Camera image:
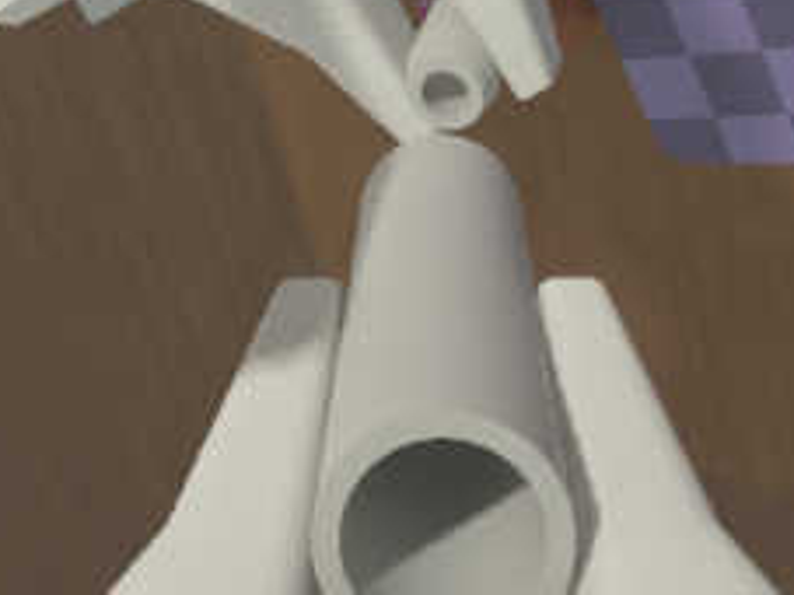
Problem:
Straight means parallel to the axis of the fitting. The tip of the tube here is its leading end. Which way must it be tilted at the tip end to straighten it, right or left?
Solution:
right
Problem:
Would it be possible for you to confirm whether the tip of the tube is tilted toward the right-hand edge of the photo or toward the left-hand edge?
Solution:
It is tilted toward the left-hand edge.
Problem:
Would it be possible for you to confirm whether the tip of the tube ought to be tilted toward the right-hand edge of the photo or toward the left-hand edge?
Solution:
It ought to be tilted toward the right-hand edge.
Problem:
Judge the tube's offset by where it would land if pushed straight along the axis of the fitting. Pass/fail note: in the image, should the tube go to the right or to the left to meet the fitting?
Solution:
To the left
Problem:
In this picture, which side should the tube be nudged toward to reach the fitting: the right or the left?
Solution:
It should be nudged toward the left.
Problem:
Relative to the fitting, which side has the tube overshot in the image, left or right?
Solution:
Right
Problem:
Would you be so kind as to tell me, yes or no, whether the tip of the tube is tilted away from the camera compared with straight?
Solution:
Yes
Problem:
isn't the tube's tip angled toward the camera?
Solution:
no
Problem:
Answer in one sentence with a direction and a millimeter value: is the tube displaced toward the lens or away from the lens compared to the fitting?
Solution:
It is displaced 1 mm toward the lens.
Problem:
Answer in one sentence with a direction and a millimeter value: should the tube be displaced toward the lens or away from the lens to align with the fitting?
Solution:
It should be displaced 1 mm away from the lens.
